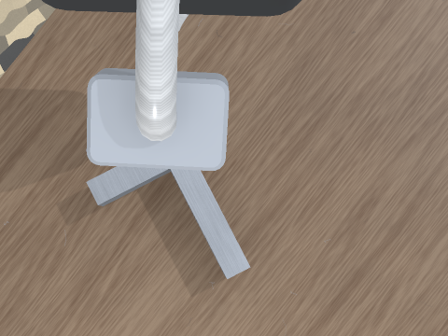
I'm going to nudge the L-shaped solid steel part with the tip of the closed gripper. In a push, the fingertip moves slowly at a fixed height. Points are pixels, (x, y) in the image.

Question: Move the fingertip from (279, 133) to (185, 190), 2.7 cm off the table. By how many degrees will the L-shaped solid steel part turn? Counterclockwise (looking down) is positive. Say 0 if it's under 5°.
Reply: 0
